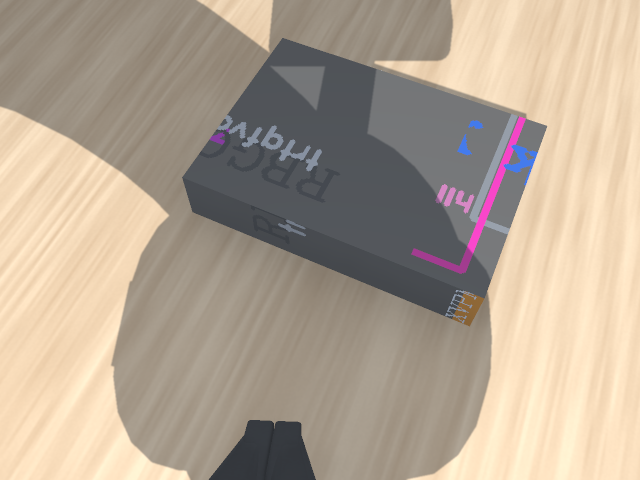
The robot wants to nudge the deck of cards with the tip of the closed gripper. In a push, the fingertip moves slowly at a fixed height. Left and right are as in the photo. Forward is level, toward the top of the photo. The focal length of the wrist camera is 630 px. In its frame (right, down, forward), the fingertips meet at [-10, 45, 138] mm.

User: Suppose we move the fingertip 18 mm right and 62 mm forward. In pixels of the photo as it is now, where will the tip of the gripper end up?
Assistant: [349, 210]

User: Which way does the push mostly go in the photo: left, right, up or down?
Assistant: up

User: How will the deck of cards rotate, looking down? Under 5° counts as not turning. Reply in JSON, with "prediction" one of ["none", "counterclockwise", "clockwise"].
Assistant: {"prediction": "none"}
